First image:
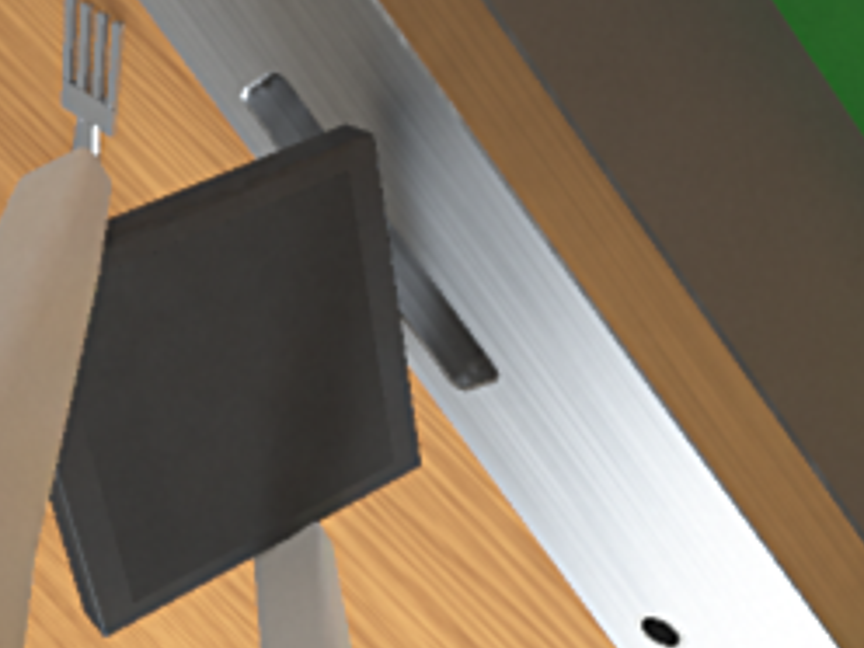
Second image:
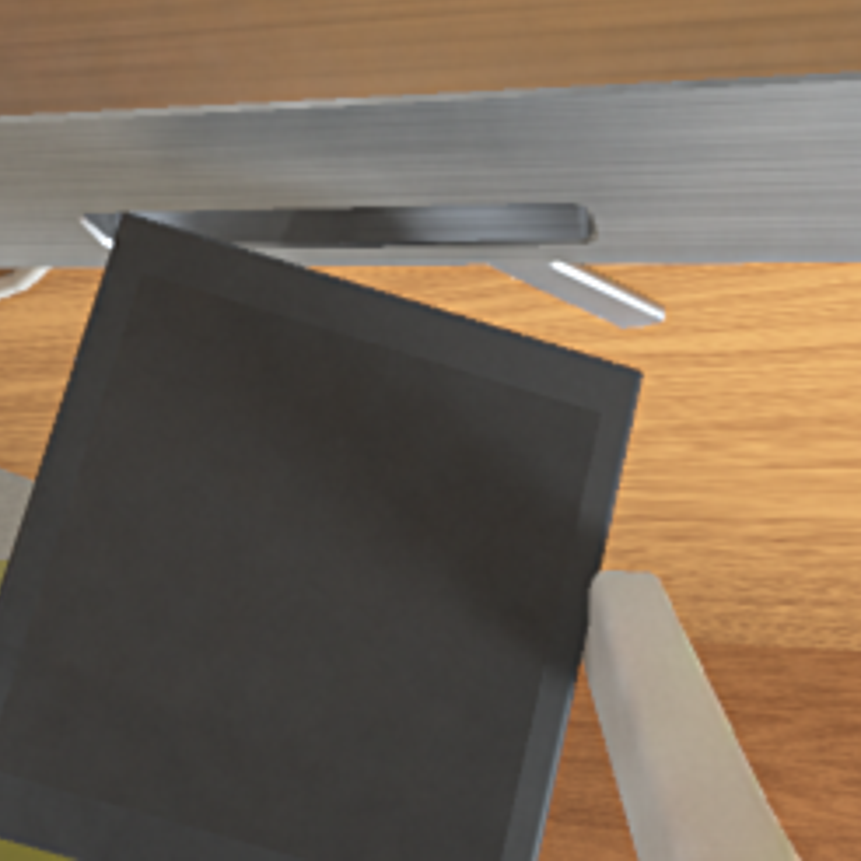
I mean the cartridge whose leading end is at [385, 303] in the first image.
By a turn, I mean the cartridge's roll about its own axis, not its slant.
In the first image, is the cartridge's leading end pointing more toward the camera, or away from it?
away
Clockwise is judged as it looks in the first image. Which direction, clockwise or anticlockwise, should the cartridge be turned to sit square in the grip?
anticlockwise
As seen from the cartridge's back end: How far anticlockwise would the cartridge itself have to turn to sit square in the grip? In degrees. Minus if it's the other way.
6
